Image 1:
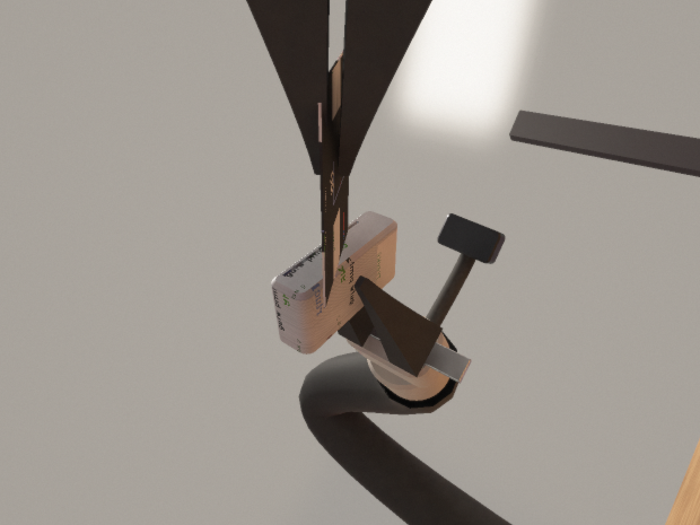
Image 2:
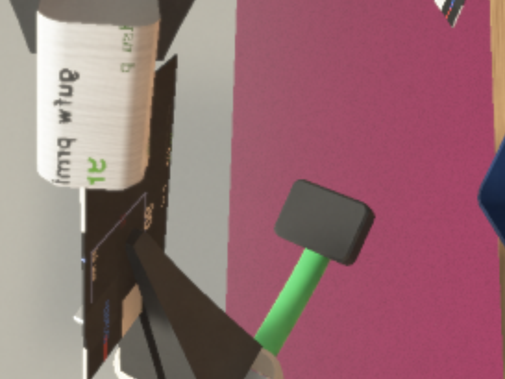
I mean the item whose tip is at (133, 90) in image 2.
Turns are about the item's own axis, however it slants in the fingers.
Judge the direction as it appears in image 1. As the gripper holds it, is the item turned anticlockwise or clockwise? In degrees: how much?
10 degrees clockwise
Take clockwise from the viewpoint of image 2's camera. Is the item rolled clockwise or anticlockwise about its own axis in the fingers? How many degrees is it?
10 degrees anticlockwise
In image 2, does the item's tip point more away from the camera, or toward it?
toward
